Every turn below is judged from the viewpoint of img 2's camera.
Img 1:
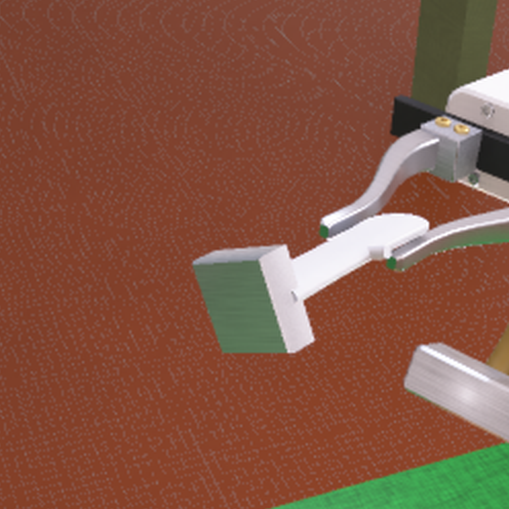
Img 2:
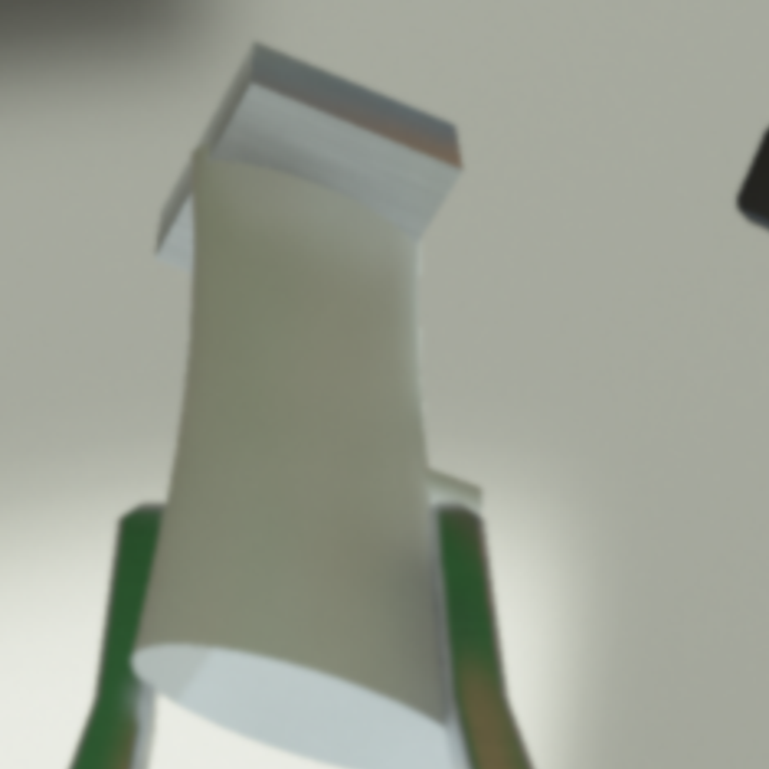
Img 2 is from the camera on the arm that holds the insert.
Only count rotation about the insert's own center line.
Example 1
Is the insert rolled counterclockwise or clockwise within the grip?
Clockwise
